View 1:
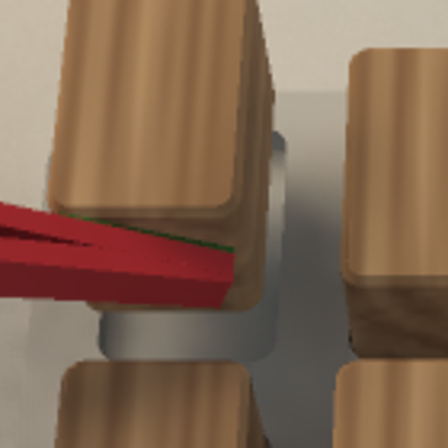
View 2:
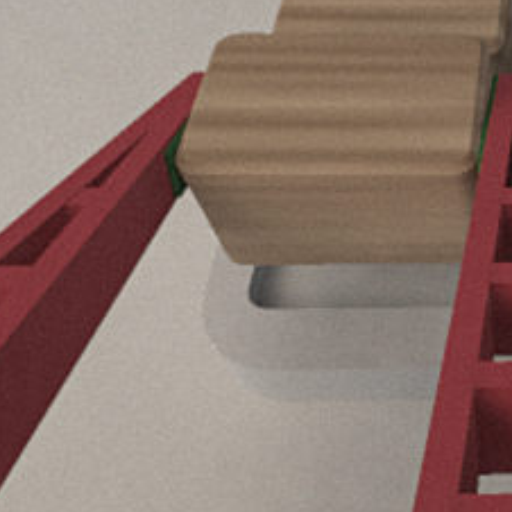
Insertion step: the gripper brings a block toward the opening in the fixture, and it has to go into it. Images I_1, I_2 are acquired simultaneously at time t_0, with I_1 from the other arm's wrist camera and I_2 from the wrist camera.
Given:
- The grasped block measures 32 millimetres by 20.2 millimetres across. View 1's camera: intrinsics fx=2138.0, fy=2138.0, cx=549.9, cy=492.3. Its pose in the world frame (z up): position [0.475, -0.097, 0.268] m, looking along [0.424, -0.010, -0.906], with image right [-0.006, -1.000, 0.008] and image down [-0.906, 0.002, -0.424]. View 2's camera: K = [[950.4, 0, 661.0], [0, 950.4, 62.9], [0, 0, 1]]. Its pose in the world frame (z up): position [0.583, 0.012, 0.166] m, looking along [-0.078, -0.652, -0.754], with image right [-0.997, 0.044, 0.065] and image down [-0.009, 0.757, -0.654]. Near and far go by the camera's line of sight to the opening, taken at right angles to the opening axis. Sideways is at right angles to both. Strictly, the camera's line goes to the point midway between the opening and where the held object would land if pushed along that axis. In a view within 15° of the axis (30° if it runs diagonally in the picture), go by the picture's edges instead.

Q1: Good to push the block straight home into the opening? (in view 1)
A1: Yes. It's lined up and straight, so slide it straight in.
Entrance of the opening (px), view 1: (194, 241)
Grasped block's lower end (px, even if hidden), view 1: (182, 195)
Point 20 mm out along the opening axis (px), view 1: (168, 146)
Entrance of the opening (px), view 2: (383, 237)
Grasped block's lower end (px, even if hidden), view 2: (371, 197)
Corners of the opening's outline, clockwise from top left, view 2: (278, 174), (507, 174), (497, 306), (242, 309)
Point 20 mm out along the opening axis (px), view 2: (357, 153)
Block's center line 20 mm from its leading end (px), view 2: (341, 101)
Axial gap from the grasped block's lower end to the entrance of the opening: 10 mm
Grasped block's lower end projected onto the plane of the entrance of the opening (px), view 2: (383, 237)
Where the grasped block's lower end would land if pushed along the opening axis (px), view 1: (194, 241)
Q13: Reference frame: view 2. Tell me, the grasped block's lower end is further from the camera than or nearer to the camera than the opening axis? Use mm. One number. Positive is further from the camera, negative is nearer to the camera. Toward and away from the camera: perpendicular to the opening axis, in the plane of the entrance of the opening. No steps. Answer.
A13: 0
